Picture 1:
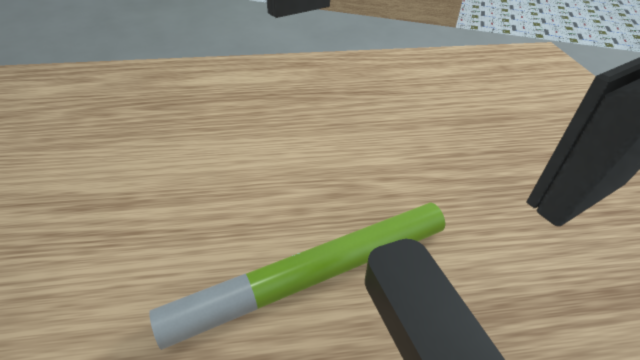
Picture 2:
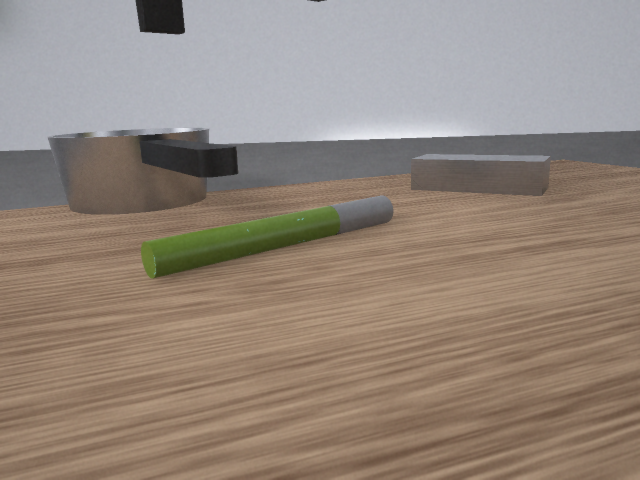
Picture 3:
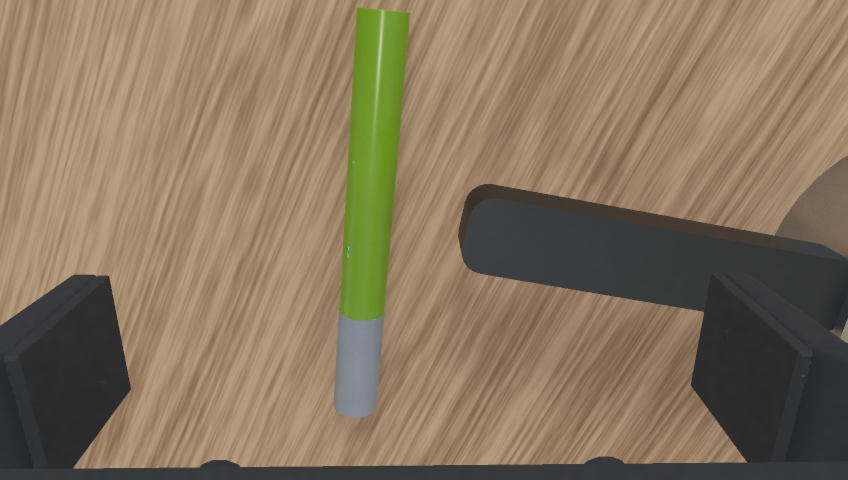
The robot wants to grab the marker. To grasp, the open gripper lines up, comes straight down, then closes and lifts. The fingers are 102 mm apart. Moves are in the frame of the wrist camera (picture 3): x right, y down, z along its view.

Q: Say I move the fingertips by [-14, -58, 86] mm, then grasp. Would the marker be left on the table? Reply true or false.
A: false
